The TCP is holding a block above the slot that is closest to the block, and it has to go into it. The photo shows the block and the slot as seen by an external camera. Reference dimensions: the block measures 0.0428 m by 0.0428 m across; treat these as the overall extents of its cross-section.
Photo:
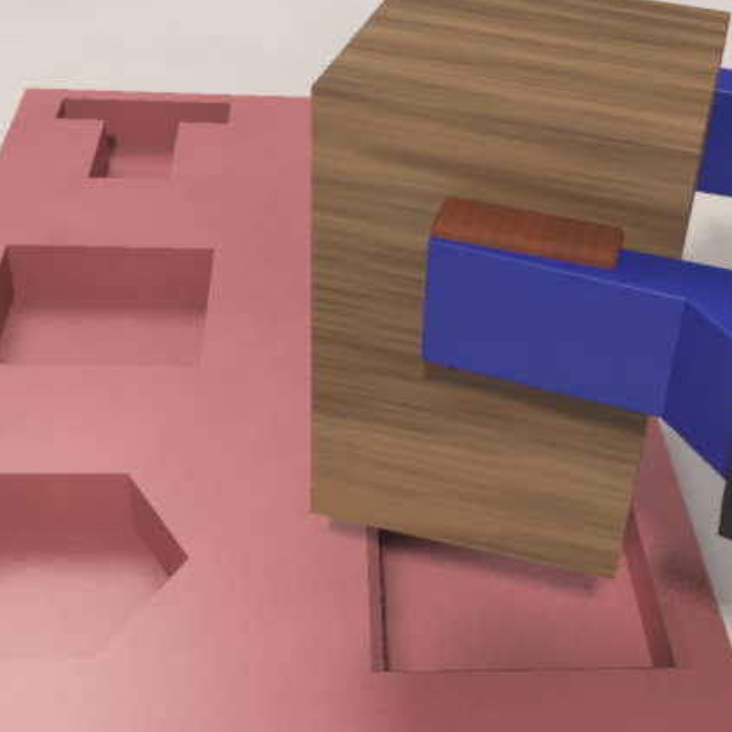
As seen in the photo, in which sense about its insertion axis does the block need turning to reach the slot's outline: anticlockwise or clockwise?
anticlockwise
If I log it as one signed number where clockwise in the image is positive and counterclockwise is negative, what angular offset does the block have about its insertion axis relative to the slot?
18.3°
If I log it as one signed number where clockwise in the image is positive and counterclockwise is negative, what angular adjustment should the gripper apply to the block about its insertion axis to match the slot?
-18.3°
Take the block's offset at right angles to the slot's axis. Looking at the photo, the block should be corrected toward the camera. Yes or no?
No
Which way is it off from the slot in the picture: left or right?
Left
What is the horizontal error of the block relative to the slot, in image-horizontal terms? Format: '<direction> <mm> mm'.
left 5.4 mm
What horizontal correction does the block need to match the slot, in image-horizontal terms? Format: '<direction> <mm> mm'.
right 5.4 mm
